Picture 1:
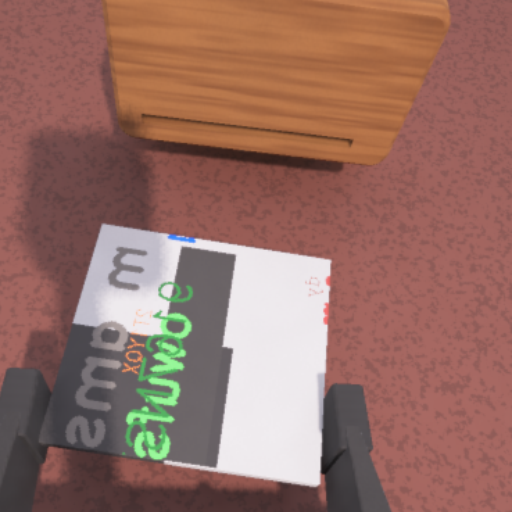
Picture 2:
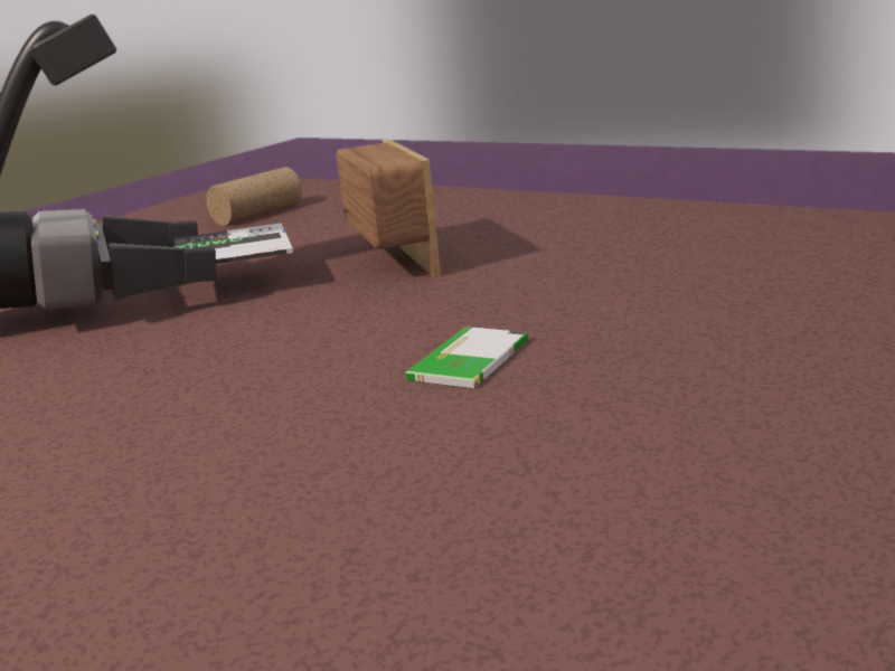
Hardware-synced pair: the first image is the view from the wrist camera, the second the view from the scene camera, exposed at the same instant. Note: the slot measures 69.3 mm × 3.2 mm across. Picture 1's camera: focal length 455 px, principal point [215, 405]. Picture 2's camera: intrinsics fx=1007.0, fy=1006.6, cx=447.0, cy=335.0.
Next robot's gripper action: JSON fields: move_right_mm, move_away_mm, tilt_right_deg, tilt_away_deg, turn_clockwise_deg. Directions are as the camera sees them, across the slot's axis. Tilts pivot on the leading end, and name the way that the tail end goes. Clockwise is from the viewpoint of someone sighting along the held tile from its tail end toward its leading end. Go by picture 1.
{"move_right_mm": 6.7, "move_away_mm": -4.5, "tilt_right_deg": 3, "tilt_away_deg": 0, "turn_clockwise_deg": 0}
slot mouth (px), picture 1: [247, 131]
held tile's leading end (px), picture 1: [216, 244]
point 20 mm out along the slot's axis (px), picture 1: [244, 176]
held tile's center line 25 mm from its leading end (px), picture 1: [204, 314]
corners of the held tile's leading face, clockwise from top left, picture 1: [102, 223], [330, 259], [327, 265], [104, 230]
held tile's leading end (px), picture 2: [287, 237]
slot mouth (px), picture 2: [356, 220]
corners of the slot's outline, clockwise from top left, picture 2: [344, 207], [369, 229], [370, 235], [345, 212]
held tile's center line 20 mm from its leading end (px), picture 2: [254, 241]
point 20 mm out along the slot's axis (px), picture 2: [325, 225]
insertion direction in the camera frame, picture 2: [0.95, -0.19, 0.25]
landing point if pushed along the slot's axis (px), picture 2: [355, 225]
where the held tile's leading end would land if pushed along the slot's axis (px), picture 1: [226, 141]

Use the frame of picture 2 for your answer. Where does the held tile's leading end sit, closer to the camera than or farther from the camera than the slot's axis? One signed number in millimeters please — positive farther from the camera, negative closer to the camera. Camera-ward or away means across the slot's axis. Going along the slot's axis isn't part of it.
+7.5

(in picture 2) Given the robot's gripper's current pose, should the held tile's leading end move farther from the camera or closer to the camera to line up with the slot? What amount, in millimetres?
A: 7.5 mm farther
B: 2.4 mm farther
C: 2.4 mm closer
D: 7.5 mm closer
D
